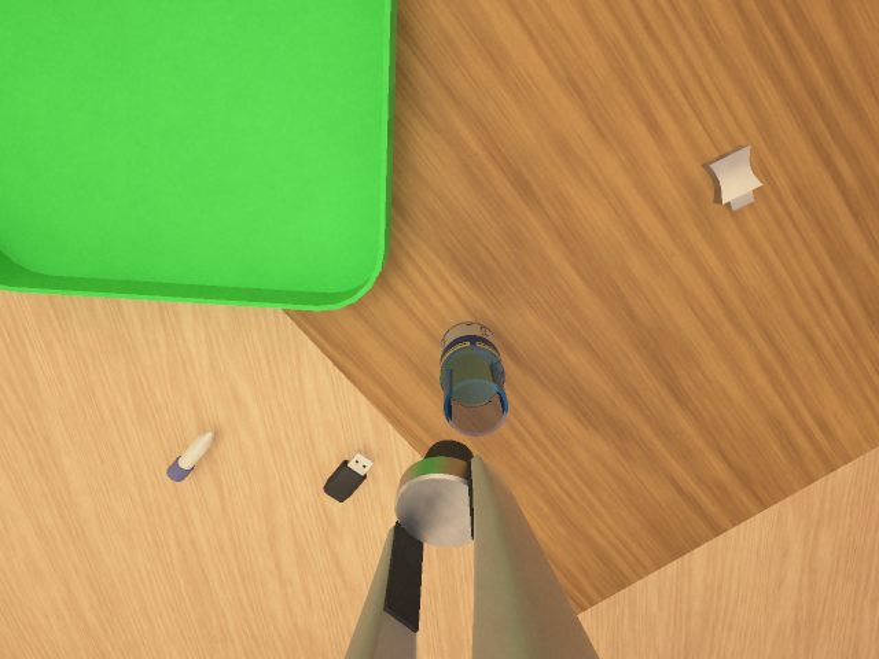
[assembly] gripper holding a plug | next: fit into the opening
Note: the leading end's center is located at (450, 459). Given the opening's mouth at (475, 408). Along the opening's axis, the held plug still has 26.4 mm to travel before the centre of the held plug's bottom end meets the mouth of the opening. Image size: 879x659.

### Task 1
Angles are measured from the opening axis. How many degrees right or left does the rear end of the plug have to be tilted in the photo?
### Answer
6.5° right.

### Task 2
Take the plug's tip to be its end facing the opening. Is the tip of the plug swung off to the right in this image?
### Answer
Yes.

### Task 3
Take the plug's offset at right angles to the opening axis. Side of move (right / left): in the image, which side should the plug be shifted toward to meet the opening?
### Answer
Right

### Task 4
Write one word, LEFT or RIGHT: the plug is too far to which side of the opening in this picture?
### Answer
LEFT

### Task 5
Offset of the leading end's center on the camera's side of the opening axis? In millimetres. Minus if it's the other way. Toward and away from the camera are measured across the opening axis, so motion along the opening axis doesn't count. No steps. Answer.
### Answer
-7

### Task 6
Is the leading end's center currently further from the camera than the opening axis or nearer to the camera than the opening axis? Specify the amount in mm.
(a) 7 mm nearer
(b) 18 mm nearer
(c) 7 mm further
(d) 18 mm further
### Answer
c
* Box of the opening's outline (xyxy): [447, 382, 504, 433]
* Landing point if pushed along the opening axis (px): (449, 424)

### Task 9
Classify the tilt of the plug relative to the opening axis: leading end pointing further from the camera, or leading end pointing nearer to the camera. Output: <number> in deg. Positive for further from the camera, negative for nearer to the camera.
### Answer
-6.7

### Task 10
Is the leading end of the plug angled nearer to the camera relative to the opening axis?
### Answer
Yes
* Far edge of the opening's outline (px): (477, 433)
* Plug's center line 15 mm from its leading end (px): (446, 487)
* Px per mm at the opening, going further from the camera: 2.1
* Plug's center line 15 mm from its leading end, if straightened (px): (450, 483)
